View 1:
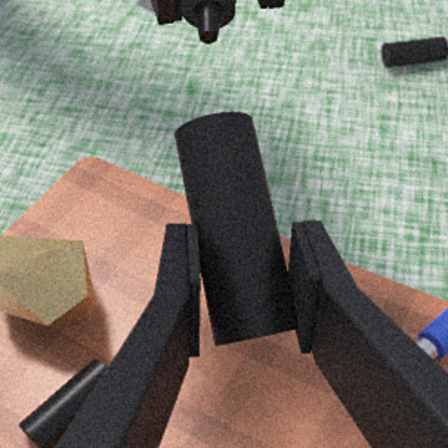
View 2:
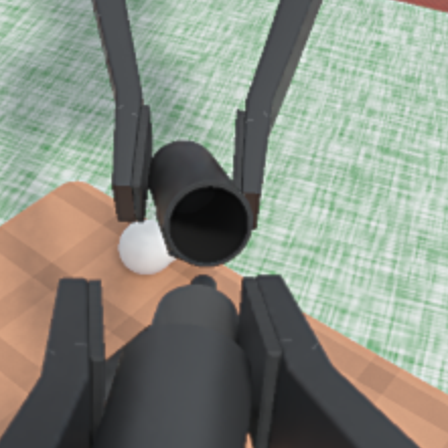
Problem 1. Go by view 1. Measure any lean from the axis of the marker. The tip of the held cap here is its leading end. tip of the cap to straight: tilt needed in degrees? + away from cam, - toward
+18°
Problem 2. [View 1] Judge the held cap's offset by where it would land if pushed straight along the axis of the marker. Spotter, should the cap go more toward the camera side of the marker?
Yes
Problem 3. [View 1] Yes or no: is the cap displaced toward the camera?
No
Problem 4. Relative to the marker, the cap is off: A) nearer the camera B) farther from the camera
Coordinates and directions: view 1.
B
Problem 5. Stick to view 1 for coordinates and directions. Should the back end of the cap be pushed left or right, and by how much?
Left, 12°
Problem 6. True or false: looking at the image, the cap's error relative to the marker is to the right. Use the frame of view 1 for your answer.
True
